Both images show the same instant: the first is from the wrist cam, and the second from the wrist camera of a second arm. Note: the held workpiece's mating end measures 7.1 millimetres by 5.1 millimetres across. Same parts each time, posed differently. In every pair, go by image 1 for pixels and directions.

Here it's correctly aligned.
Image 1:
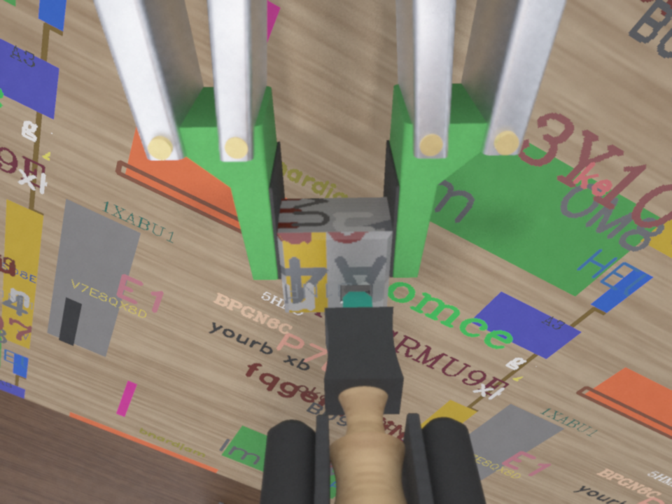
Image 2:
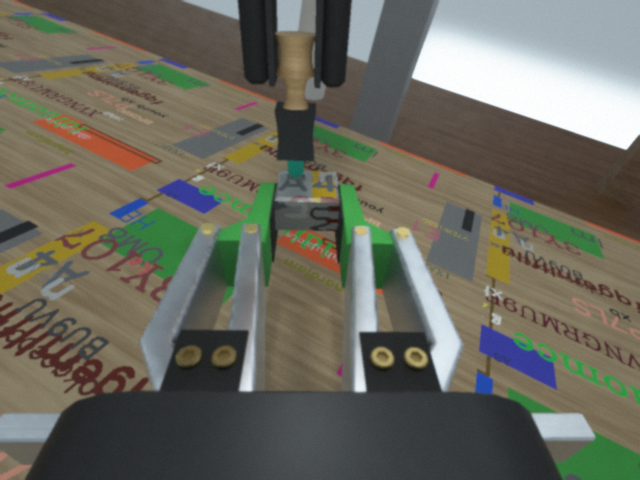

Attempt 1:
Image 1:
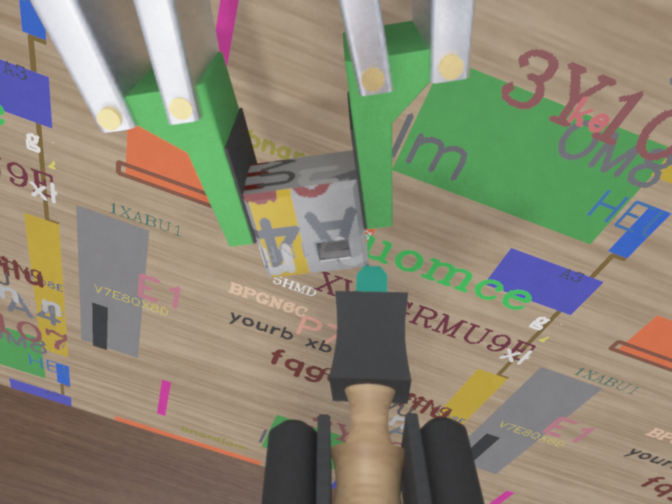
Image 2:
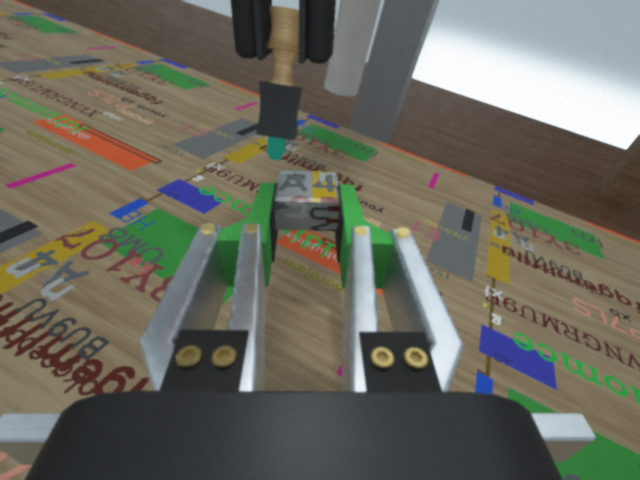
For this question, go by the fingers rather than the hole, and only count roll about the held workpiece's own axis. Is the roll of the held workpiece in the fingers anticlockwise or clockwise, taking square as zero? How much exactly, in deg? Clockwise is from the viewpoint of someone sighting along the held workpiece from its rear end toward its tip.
3° anticlockwise
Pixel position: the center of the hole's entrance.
(333, 250)

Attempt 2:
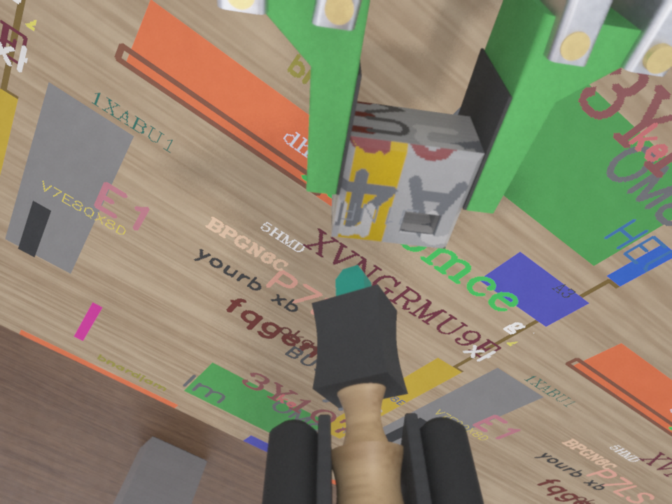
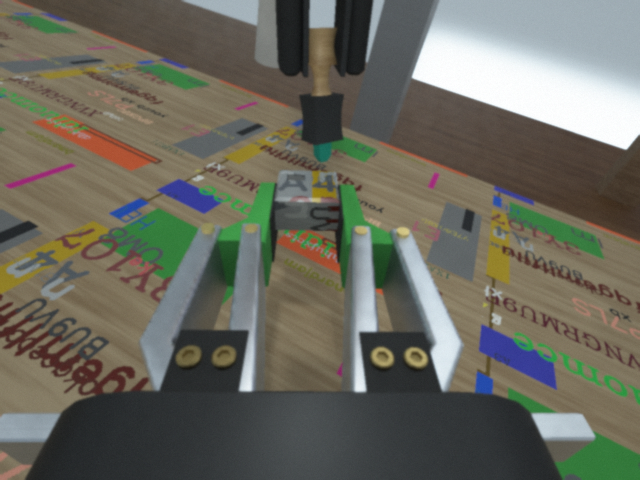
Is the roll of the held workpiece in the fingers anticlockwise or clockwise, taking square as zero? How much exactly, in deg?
25° anticlockwise
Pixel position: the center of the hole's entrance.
(420, 224)

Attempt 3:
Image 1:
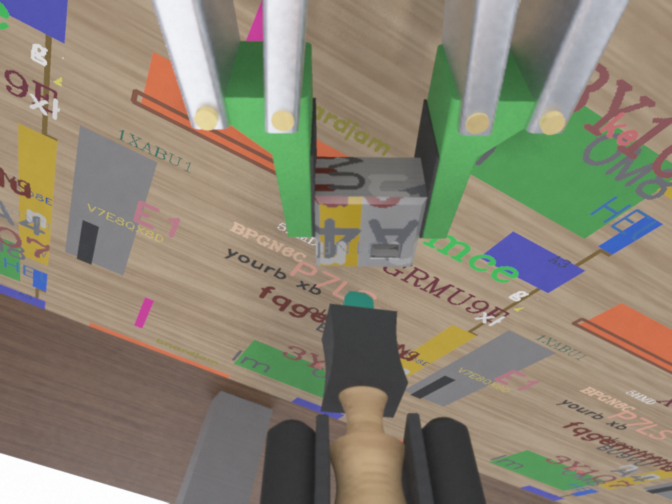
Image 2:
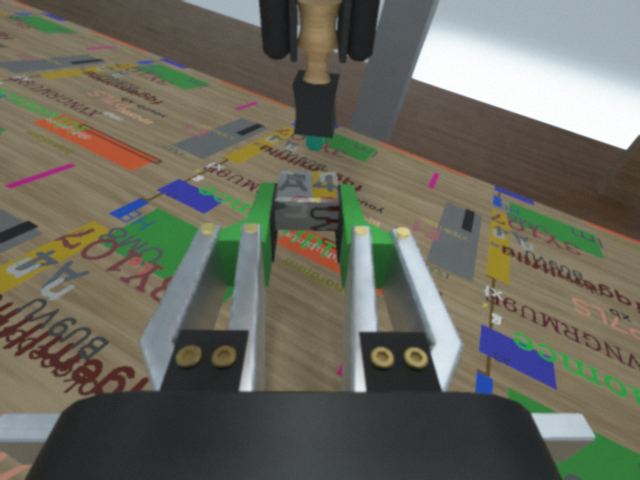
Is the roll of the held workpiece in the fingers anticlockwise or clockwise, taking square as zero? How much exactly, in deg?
10° clockwise
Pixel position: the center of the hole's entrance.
(386, 251)
